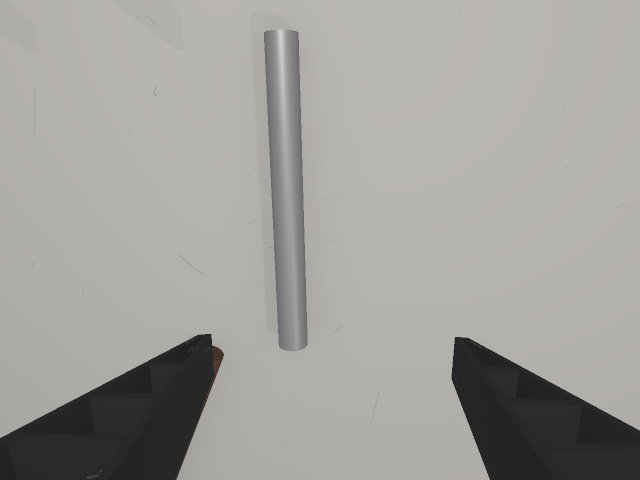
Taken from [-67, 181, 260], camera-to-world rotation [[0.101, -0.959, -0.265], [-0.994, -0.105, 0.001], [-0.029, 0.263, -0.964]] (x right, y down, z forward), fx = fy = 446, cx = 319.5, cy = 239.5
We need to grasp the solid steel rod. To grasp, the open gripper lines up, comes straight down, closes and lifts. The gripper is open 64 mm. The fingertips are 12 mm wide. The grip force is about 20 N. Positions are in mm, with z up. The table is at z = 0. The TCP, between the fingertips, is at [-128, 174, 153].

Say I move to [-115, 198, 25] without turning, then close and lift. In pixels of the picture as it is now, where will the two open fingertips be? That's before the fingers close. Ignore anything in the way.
[232, 206] and [351, 207]

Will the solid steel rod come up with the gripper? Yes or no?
No

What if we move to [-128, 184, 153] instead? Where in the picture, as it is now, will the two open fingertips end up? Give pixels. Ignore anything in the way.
[176, 351] and [415, 354]

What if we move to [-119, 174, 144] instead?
[222, 310] and [450, 312]

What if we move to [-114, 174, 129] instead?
[234, 275] and [440, 277]

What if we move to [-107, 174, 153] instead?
[215, 281] and [468, 284]

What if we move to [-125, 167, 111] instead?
[265, 289] and [445, 290]

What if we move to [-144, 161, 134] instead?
[268, 373] and [469, 376]

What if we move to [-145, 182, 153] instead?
[184, 406] and [415, 410]
